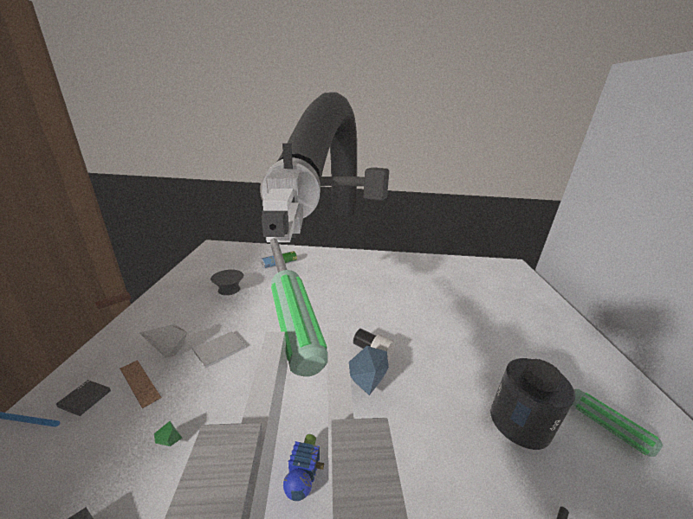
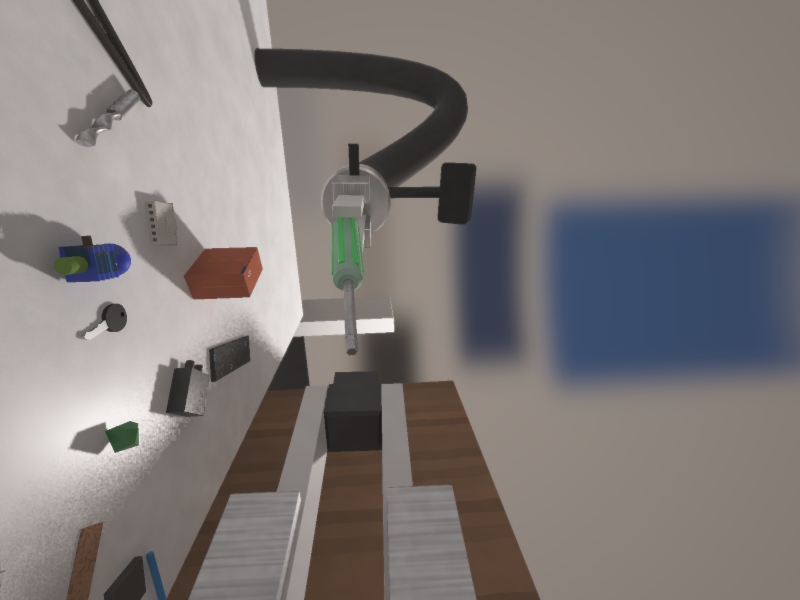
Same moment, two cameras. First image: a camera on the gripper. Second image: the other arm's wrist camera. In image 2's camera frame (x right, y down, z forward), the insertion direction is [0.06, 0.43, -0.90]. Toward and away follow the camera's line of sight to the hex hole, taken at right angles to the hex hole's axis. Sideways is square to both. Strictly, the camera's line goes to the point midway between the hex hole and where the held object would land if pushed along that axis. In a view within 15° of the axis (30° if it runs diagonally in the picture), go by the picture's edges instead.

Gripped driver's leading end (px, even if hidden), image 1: (273,241)
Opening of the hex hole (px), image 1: (272,227)
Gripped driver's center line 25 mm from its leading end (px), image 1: (277,255)
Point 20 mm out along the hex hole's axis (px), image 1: (269,234)
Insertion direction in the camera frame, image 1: [-0.06, -0.43, 0.90]
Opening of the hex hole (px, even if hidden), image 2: (357,387)
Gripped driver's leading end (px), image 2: (351,352)
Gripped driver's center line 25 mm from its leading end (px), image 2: (350,319)
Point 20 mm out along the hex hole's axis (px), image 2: (359,363)
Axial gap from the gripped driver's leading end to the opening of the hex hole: 24.5 mm
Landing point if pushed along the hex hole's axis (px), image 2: (348,381)
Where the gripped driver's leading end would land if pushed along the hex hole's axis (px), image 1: (277,231)
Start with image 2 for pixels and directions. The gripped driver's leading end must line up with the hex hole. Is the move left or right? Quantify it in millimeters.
4.4 mm right
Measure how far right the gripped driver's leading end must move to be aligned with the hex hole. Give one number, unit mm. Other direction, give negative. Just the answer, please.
+4.4
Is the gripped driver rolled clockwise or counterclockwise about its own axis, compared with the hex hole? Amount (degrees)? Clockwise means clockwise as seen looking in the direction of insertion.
0°
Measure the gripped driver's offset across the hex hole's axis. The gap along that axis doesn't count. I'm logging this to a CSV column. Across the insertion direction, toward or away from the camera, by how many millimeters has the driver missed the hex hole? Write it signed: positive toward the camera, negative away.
3.6
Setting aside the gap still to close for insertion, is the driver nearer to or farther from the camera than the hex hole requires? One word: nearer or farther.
nearer
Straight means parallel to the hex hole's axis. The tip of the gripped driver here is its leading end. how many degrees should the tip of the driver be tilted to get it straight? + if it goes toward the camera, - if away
+15°
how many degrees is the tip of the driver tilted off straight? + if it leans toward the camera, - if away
-15°
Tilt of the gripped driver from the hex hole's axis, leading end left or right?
Right
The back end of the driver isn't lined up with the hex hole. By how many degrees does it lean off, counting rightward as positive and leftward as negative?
-7°
